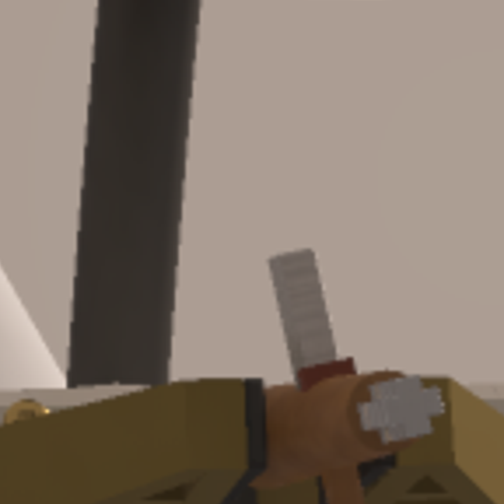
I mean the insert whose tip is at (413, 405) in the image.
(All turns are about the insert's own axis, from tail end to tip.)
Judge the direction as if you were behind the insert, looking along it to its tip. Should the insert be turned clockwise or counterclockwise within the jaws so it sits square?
counterclockwise
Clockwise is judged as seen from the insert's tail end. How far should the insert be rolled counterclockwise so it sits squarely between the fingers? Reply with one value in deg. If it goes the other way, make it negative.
12
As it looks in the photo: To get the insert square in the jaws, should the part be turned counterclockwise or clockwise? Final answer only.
clockwise
